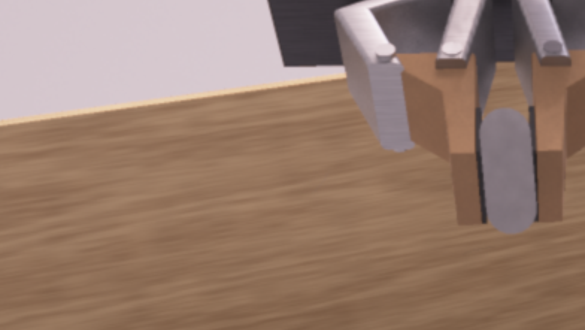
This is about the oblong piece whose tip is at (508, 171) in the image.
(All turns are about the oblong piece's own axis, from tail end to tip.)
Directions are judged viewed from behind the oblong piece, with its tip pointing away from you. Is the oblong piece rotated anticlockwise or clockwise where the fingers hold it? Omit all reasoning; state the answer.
clockwise
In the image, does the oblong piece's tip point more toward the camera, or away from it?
toward
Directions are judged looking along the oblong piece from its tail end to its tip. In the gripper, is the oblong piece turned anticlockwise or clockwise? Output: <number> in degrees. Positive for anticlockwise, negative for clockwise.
-2
